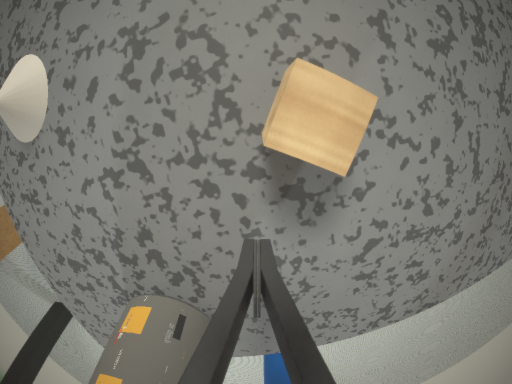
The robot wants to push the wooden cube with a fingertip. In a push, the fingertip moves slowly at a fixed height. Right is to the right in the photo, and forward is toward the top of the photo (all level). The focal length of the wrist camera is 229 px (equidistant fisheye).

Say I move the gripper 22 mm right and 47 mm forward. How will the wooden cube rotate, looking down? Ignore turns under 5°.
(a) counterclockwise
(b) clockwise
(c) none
a

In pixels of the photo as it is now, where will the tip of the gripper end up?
(315, 148)

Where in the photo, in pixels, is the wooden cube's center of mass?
(313, 116)

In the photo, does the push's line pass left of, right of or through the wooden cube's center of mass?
Right of it
